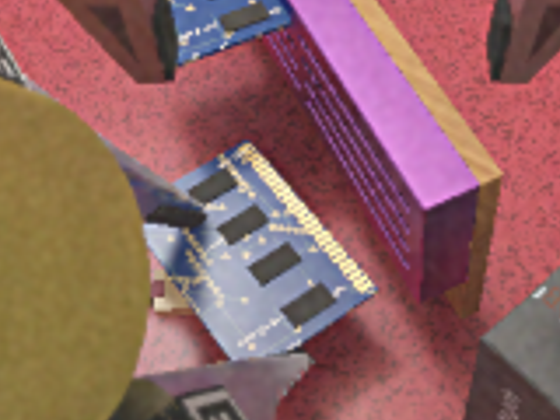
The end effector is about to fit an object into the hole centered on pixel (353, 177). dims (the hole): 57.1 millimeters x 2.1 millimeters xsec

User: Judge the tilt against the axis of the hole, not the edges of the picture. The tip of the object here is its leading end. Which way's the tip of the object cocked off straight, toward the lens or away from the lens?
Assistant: Away

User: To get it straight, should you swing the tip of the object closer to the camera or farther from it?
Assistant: closer

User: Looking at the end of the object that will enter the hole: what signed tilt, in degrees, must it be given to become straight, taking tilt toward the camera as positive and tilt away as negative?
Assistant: 7°

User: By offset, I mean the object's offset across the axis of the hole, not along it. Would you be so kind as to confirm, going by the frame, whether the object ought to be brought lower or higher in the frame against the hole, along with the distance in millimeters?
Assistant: Higher, 3.8 mm

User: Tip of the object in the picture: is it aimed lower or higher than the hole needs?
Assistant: higher

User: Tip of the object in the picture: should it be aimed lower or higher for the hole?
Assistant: lower
